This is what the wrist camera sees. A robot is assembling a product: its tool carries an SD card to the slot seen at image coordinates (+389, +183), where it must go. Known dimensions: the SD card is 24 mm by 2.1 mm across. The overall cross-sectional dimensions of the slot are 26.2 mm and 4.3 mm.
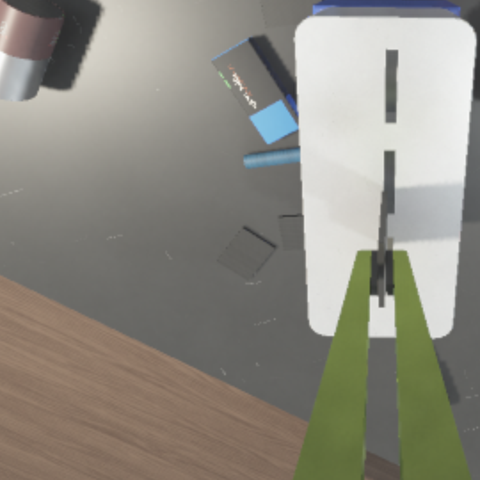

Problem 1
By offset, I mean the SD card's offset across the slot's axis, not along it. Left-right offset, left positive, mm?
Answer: 2 mm
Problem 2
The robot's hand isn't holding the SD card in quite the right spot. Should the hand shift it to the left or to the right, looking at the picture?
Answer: It should shift it to the right.
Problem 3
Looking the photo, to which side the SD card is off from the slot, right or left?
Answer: Left
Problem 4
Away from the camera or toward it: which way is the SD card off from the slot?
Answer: away
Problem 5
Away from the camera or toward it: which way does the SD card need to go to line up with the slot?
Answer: toward
